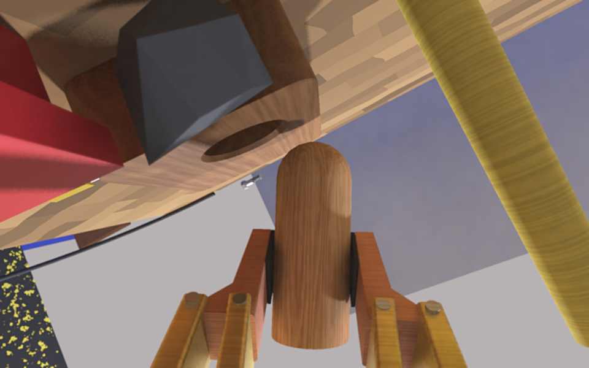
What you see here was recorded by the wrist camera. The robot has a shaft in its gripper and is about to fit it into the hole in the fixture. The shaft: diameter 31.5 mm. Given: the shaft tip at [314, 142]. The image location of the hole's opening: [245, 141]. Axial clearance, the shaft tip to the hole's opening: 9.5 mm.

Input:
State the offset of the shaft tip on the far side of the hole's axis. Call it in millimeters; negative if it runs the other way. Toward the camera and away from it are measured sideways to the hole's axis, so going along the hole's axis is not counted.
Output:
+14

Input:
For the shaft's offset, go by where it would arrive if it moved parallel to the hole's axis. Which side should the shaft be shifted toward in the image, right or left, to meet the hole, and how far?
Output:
Left, 25 mm

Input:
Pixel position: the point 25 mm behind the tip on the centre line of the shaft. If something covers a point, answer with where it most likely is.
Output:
[313, 201]

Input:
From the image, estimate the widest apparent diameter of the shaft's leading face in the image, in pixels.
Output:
15

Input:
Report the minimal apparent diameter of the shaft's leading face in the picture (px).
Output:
3

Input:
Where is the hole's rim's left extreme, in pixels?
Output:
[207, 159]

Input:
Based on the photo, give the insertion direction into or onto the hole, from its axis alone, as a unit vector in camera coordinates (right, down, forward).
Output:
[-0.41, -0.91, 0.08]

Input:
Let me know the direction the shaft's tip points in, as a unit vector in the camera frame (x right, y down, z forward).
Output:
[0.03, -1.00, 0.08]

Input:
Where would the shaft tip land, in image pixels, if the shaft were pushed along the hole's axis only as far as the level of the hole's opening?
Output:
[305, 122]
